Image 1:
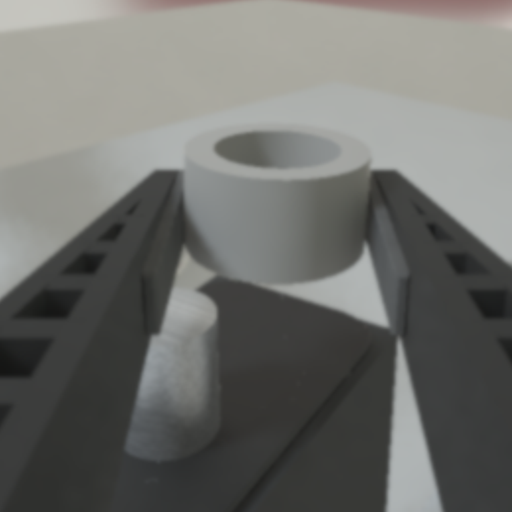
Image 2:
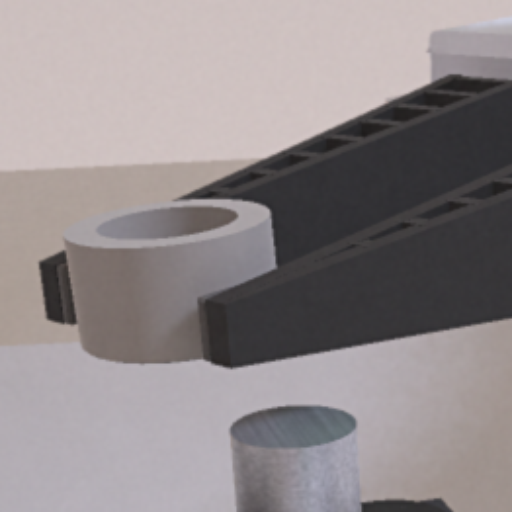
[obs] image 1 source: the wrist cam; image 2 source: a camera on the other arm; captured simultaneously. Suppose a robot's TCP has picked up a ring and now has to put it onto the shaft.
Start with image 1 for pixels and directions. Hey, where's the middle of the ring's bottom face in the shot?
x=274, y=243

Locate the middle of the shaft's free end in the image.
x=161, y=315

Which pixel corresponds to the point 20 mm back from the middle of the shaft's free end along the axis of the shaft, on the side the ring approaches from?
x=155, y=208

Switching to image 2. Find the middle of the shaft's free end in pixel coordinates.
x=293, y=426

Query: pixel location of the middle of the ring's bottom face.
x=182, y=332

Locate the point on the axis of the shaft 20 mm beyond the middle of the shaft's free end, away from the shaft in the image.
x=284, y=295

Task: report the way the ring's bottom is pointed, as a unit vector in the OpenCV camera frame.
[0.08, 0.92, 0.39]

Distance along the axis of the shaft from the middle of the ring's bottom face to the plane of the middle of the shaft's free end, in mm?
11.9 mm

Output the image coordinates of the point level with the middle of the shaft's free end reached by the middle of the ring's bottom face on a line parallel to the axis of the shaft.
x=189, y=407

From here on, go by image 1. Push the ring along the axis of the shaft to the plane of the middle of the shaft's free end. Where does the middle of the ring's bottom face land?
x=274, y=304

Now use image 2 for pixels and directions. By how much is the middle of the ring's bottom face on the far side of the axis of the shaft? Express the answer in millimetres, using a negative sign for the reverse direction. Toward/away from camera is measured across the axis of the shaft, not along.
+12.3

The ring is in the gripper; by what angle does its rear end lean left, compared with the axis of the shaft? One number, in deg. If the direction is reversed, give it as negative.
+2

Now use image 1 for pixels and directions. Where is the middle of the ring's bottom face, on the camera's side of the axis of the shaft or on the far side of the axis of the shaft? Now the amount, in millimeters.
1.8 mm to the far side
